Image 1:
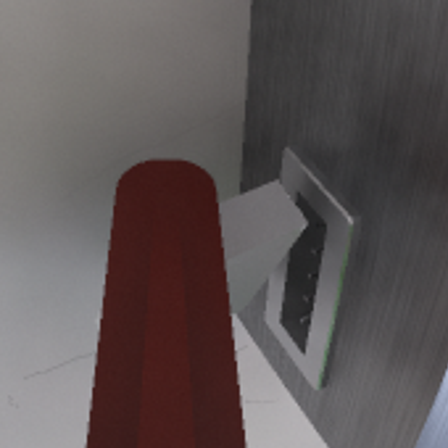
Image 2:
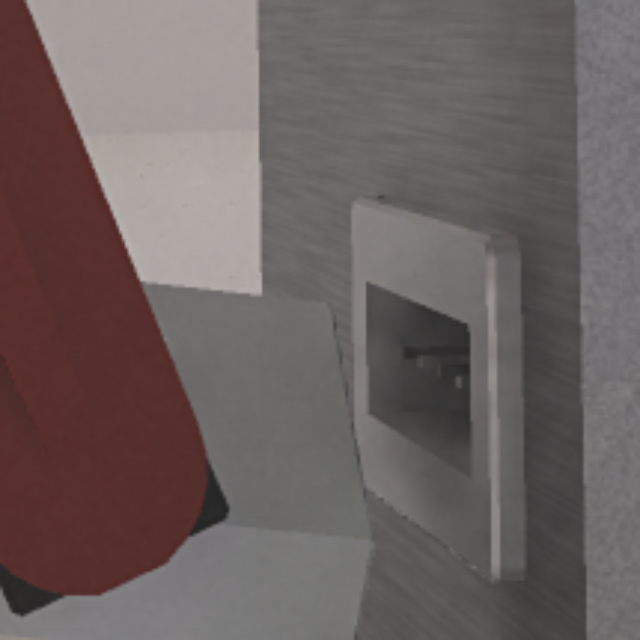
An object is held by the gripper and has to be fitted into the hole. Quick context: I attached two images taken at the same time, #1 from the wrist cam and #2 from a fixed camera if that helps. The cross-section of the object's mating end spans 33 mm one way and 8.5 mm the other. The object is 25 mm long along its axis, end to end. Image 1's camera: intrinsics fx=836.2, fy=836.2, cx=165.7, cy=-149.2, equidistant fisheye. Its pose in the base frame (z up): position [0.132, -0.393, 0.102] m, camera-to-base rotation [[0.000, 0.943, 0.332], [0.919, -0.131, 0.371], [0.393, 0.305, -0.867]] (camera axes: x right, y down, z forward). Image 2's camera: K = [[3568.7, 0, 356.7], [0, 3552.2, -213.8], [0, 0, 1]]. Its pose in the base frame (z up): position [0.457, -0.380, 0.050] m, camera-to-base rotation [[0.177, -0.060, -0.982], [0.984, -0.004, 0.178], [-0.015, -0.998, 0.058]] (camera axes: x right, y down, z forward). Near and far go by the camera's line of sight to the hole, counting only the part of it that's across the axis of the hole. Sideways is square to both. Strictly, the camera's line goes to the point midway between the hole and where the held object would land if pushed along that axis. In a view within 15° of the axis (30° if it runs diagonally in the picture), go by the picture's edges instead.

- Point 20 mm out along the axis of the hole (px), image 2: [94, 383]
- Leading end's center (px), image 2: [342, 474]

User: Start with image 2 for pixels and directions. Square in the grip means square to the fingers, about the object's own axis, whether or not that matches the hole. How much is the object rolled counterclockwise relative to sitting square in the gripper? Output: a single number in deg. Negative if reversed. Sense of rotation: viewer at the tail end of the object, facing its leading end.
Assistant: -20.2
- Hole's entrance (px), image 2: [414, 372]

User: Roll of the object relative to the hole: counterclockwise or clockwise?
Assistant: Clockwise

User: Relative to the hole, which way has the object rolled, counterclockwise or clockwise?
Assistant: Clockwise
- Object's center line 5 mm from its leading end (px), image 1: [236, 260]
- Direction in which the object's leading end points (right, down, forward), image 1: [0.86, -0.13, 0.50]

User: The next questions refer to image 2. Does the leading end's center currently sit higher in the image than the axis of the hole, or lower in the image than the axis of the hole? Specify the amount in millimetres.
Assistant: 6 mm lower
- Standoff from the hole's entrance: 4 mm
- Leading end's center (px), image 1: [261, 249]
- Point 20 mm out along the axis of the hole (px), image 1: [188, 319]
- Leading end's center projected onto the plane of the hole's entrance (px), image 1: [283, 242]
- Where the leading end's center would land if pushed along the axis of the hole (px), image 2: [407, 472]
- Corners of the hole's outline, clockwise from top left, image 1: [297, 189], [327, 225], [304, 356], [279, 322]

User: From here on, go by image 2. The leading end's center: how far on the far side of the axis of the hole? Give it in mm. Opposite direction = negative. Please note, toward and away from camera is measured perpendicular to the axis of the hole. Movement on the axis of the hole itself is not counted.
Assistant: 4

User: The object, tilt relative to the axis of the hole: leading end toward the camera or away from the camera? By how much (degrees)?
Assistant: 1.7° toward

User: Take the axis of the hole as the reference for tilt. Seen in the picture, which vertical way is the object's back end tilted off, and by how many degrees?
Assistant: Up, 8.2°

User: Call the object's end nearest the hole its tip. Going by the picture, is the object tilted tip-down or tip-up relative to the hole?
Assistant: tip-down
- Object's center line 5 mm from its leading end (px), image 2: [264, 466]
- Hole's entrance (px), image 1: [301, 278]

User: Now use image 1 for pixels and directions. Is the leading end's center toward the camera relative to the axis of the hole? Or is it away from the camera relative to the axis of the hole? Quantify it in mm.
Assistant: 2 mm away
